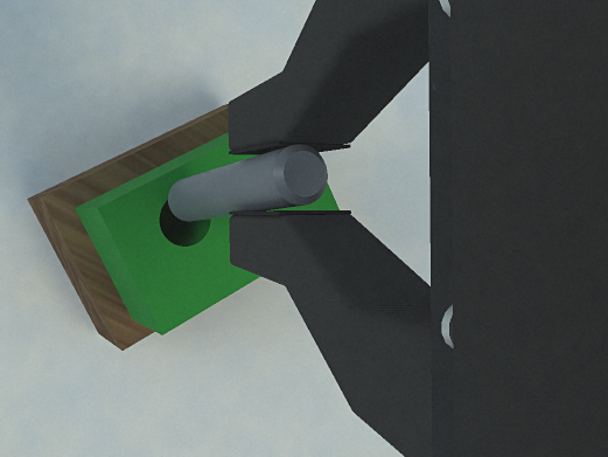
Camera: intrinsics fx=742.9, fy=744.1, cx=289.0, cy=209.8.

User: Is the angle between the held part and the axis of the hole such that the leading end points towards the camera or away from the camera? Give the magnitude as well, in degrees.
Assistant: 0 degrees
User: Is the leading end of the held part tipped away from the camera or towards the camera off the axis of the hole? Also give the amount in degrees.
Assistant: 0 degrees
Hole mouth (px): (185, 219)
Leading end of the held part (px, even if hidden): (187, 200)
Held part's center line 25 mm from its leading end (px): (225, 191)
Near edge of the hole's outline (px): (159, 219)
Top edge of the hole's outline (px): (185, 193)
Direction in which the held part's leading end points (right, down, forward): [-0.44, 0.06, 0.89]
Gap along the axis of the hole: 1.6 mm
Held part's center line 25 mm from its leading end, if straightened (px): (225, 198)
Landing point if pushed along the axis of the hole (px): (185, 200)
